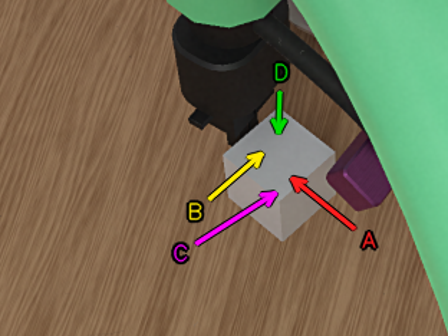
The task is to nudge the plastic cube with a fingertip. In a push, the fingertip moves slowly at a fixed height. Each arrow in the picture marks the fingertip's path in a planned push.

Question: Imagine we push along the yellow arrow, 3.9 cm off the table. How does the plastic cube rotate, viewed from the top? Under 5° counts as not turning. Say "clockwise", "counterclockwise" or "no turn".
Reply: clockwise
